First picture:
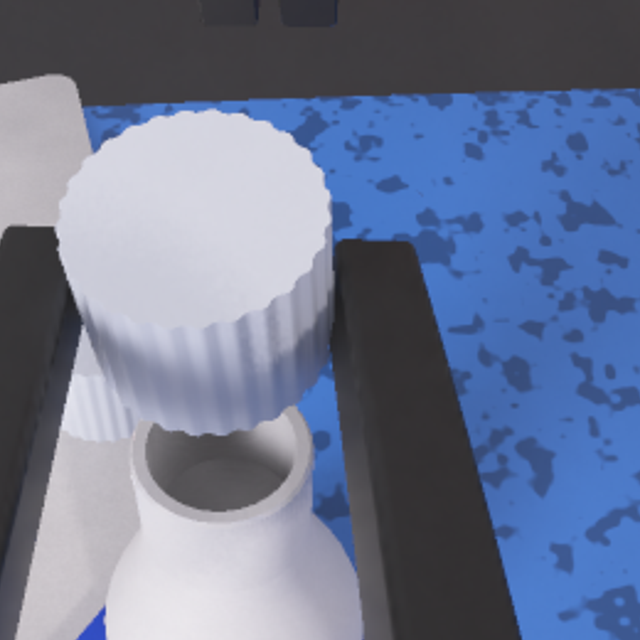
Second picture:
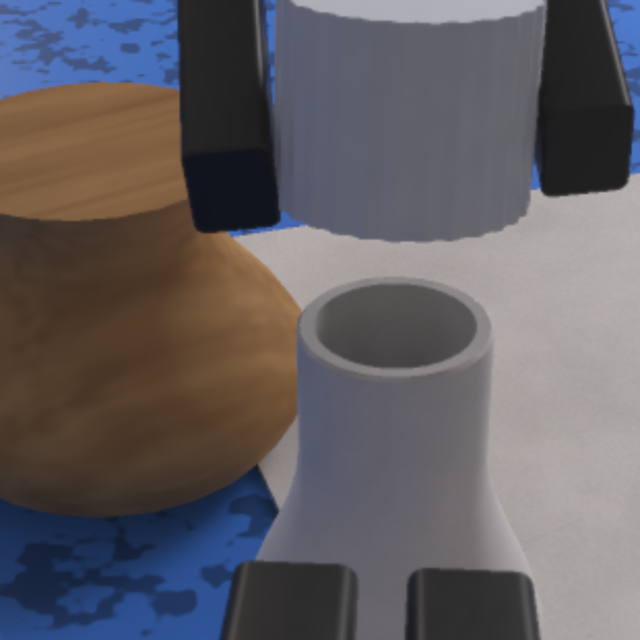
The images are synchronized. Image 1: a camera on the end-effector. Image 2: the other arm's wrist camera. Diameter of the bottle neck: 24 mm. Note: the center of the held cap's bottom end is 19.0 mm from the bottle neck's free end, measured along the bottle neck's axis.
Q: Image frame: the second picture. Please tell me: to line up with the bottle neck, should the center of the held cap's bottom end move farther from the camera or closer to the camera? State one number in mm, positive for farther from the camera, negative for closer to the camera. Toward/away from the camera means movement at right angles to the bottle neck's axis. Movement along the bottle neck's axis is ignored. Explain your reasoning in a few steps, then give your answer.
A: The second picture: leading end at (400,198), bottle neck at (395,324)
The first picture: leading end at (213,329), bottle neck at (220,447)
Let g be the gap along the axis, d the offset away from the second picture's camera, and s the offset to the right in the second picture
s ≈ 0.4 mm
In the second picture it looks 14.1 mm out along the axis: 0.85 g + 0.52 d = 14.1
In the first picture it looks 14.1 mm out along the axis: 0.57 g - 0.81 d + 0.14 s = 14.1
Solving: g = 19.0 mm, d = -4.0 mm
Answer: 4.0

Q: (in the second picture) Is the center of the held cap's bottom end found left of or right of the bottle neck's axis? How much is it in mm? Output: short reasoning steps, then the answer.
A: Leading end at (400,198), bottle neck at (395,324)
Gap along the axis ≈ 19.0 mm
Pushed straight on, it lands at (398,342)
Its miss has a component of 3.2 px right
Scale that way ≈ 8.36 px/mm
Offset = 3.2 / 8.36 = 0.4 mm
Answer: 0.4 mm right

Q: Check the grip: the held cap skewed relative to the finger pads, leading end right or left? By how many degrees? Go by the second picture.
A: 7° left

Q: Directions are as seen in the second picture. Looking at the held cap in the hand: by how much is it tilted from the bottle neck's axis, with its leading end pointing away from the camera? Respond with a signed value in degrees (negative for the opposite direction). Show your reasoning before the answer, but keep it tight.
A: If it were straight, the held cap would be seen about 63° from end-on
It's seen about 71° from end-on
Its tail end leans 71 - 63 = 8° farther from the camera, so its leading end points closer to the camera
Answer: -8
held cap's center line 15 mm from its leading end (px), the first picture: (200,255)
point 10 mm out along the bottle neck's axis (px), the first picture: (217,401)
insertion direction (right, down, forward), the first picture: [0.08, 0.74, 0.67]
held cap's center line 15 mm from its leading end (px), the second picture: (407,64)
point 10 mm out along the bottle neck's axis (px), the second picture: (396,251)
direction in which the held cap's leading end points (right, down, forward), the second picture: [-0.02, 0.88, 0.48]
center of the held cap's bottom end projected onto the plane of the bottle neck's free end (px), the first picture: (221,422)

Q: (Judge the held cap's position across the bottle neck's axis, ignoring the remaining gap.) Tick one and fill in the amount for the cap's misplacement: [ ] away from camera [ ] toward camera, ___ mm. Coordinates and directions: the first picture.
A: Away from camera, 4.0 mm

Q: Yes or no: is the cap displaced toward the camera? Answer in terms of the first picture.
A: No

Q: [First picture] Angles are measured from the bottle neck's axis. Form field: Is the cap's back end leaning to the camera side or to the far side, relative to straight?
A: The back end leans 8° to the camera side.
